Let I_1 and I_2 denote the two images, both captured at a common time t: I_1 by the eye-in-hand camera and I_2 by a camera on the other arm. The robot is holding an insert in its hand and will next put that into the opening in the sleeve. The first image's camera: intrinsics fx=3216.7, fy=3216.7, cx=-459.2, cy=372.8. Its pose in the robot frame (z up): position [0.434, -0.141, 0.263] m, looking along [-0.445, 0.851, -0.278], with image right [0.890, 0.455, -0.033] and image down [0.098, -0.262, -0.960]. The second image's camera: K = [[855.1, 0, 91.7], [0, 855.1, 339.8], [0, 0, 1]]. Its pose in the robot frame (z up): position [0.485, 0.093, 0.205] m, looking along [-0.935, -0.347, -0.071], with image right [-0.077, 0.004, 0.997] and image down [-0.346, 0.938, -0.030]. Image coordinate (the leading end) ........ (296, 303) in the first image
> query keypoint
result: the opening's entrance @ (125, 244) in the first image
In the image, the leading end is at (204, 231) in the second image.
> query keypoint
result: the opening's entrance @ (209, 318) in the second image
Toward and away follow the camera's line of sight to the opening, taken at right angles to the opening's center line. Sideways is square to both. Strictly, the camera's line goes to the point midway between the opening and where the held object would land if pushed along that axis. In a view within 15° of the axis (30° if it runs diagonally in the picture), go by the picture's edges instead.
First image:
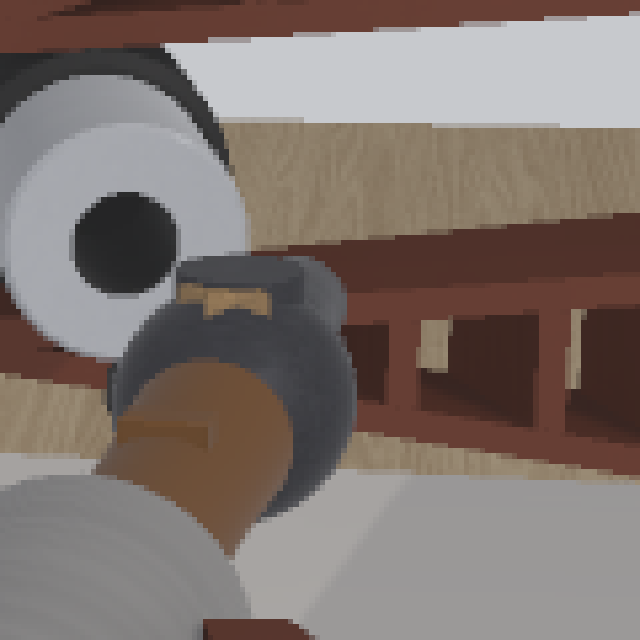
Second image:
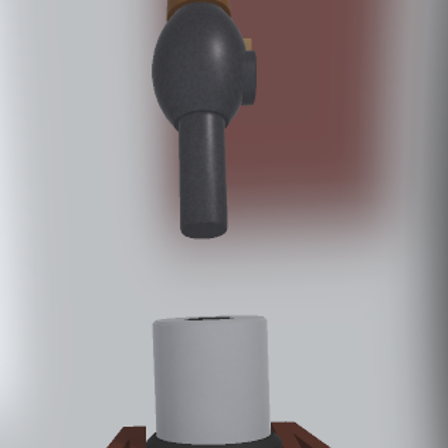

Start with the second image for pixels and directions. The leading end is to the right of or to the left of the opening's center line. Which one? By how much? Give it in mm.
0.3 mm left

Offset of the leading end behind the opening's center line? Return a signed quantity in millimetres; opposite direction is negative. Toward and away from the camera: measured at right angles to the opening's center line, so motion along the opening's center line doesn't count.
-8.7

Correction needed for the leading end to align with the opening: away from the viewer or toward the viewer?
Away

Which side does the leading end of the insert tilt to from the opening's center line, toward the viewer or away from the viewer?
Toward

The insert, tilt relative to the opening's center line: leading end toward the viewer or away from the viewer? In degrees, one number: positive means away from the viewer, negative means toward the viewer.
-18

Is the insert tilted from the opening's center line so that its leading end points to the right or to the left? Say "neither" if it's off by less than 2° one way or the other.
neither

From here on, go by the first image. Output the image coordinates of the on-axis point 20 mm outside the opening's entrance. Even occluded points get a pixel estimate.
(169, 331)

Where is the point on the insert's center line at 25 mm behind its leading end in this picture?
(226, 413)

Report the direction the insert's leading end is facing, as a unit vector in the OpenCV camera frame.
[0.36, -0.25, 0.90]

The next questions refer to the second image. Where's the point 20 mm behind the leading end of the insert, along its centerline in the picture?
(200, 87)

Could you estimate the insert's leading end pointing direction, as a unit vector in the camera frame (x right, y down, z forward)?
[-0.01, 0.97, -0.25]

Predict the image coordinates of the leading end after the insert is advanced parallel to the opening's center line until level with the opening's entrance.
(207, 322)

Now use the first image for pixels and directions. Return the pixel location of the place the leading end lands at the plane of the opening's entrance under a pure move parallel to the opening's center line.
(264, 254)
